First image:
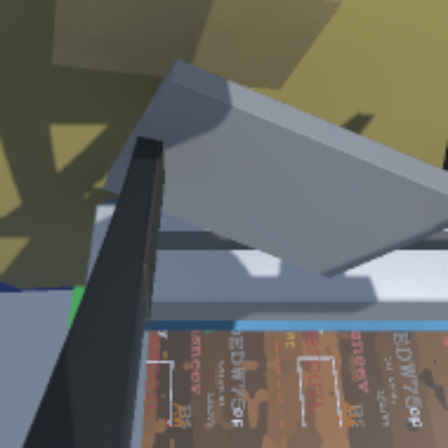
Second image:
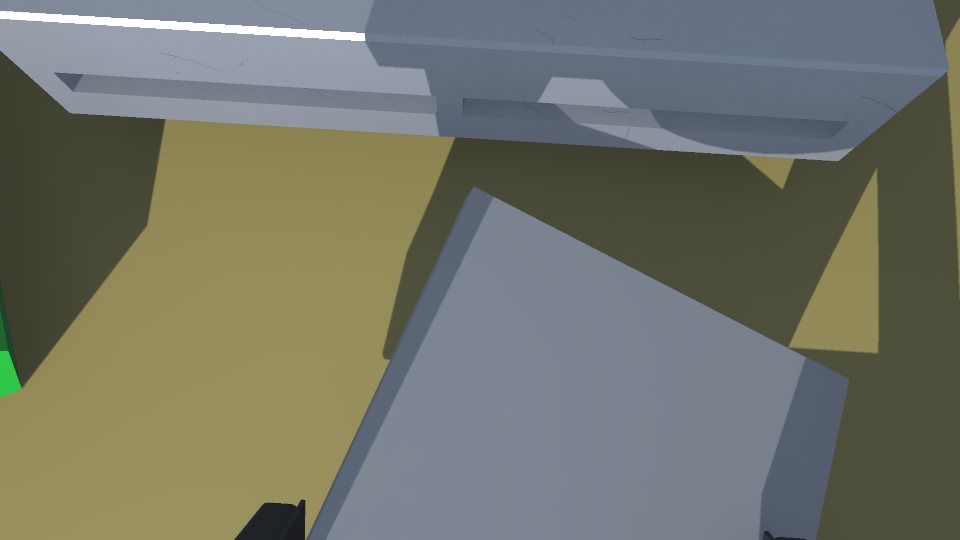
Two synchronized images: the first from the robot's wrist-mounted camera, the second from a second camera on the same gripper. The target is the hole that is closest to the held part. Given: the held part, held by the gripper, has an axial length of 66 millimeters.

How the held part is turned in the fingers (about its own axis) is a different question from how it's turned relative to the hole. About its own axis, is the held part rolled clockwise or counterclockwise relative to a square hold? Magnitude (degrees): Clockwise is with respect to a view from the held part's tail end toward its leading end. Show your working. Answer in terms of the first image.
Across its leading end, its midline runs from (106, 179) to (329, 269)
Square in the fingers, that would run from (97, 213) to (328, 235)
So it's rolled about 15° clockwise
Answer: 15° clockwise
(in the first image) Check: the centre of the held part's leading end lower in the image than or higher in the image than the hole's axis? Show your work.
Leading end at (219, 225), hole at (216, 240)
Gap along the axis ≈ 33.8 mm
Pushed straight in, it lands at (218, 254)
Its miss has a component of 14.0 px down in the image
Scale that way ≈ 3.46 px/mm
Offset = 14.0 / 3.46 = 4.0 mm
Answer: lower
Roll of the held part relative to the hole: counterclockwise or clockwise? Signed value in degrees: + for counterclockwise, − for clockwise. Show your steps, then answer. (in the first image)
Across its leading end, its midline runs from (106, 179) to (329, 269)
Matched to the hole, that would run from (97, 213) to (328, 235)
So it's rolled about 15° clockwise
Answer: -15
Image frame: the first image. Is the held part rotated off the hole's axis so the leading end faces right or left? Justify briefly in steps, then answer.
Leading end at (219, 225)
50 mm back along its center line: (297, 163)
If it were straight, that would be at (221, 158)
The difference has a component of 77.0 px right
At about 4.7 px/mm, that's 77.0 / 4.7 = 16.4 mm
Its tail end leans asin(16.4 / 50) = 19° that way, so its leading end points left
Answer: left
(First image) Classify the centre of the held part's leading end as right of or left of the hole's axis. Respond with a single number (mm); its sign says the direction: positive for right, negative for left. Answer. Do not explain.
+0.6
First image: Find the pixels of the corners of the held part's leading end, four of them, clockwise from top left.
(109, 171), (330, 259), (328, 278), (102, 188)
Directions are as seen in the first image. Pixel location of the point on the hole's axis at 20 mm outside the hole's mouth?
(216, 223)
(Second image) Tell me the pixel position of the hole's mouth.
(651, 118)
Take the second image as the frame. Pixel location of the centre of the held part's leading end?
(662, 289)
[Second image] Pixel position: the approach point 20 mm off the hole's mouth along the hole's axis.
(655, 219)
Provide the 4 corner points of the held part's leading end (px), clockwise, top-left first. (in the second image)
(474, 185), (849, 378), (825, 379), (466, 196)
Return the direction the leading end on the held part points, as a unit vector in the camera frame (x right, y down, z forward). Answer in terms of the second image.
[0.39, -0.87, 0.30]
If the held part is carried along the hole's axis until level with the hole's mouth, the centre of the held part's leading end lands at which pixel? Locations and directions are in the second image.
(654, 105)
